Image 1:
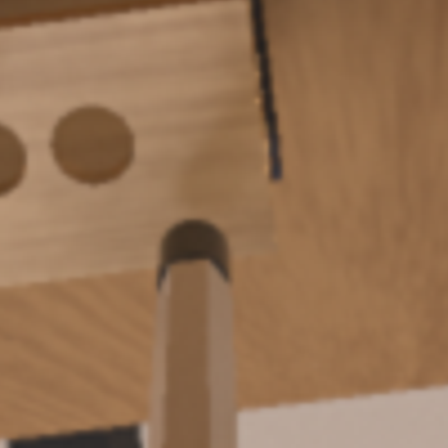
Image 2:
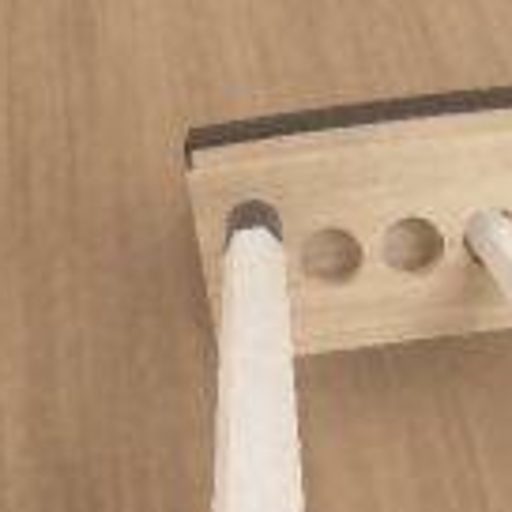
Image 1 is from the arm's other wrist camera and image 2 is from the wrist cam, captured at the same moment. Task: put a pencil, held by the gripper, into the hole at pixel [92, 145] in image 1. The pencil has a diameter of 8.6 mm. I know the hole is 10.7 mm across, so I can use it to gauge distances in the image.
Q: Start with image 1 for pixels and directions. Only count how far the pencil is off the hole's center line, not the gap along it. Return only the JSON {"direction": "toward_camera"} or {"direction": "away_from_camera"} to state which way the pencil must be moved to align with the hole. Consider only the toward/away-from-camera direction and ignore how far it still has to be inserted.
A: {"direction": "toward_camera"}

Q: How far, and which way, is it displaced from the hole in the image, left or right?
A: 13.5 mm right

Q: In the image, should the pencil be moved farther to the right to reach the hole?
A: No

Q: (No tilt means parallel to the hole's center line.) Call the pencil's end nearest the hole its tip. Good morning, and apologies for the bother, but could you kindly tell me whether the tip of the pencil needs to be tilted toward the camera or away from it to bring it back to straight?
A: Toward
